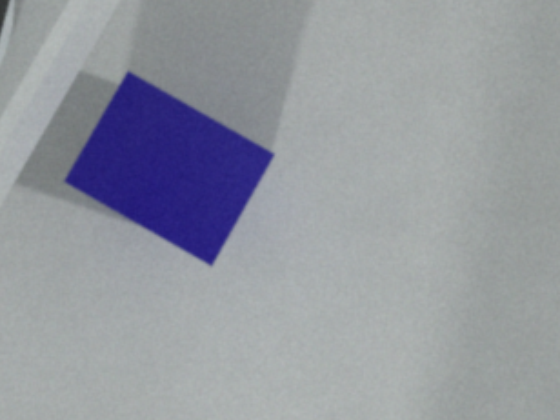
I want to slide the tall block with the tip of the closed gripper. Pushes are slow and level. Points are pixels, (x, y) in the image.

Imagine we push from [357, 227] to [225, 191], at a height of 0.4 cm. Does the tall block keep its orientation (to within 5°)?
Yes
